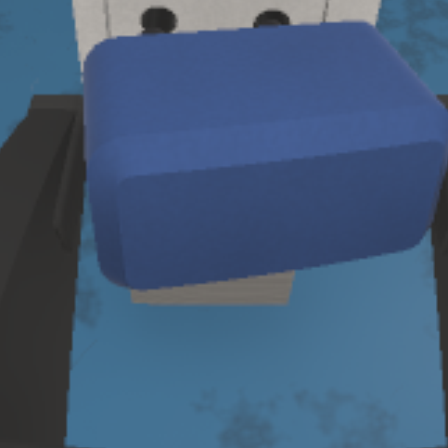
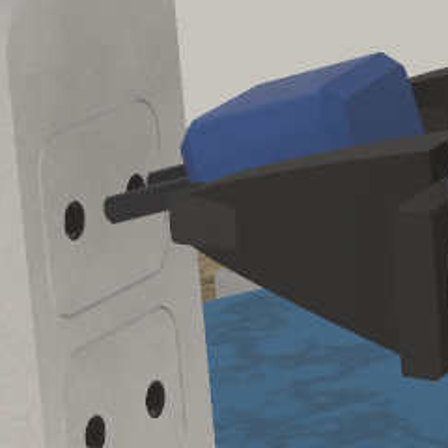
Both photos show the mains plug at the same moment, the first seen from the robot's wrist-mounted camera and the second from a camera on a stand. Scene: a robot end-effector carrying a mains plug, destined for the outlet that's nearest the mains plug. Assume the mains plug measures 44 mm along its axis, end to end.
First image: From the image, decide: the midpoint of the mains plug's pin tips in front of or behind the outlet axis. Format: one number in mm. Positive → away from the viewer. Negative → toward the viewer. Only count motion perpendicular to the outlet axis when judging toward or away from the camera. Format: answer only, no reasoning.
-2
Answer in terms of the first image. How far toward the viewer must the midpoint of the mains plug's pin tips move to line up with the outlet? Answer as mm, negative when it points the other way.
-2
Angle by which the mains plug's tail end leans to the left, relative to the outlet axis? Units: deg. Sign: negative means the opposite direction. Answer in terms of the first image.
-10
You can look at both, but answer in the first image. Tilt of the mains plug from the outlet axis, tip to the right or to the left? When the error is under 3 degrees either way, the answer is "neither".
Left
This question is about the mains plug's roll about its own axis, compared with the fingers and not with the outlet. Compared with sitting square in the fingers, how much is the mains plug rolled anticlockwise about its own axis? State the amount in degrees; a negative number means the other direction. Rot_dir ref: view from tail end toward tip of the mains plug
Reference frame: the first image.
-2
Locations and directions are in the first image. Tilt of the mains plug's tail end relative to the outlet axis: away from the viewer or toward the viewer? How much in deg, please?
13 degrees toward
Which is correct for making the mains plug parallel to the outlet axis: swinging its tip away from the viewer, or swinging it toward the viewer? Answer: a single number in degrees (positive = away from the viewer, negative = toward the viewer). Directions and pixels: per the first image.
-13
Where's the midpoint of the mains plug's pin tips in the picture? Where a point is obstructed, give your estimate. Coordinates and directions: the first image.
(211, 34)
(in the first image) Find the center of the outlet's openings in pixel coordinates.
(215, 22)
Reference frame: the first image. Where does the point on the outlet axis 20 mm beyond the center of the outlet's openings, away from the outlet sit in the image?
(215, 108)
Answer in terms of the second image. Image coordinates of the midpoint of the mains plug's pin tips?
(130, 198)
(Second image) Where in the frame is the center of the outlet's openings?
(105, 206)
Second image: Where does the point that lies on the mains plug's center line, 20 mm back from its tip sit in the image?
(244, 169)
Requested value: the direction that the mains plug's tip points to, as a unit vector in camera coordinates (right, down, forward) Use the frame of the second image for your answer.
[-0.89, 0.26, 0.39]
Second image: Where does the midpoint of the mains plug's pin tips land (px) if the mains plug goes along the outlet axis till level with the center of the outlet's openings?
(102, 197)
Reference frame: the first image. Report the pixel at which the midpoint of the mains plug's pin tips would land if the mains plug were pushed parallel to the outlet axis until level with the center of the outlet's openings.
(211, 14)
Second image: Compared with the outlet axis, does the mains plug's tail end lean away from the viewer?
Yes
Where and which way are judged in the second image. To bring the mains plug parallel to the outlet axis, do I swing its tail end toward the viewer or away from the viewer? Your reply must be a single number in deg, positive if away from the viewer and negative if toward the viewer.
-7
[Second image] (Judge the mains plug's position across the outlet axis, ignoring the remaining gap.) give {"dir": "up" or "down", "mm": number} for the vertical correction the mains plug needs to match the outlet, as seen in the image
{"dir": "down", "mm": 1}
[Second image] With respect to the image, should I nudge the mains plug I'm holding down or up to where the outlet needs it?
down
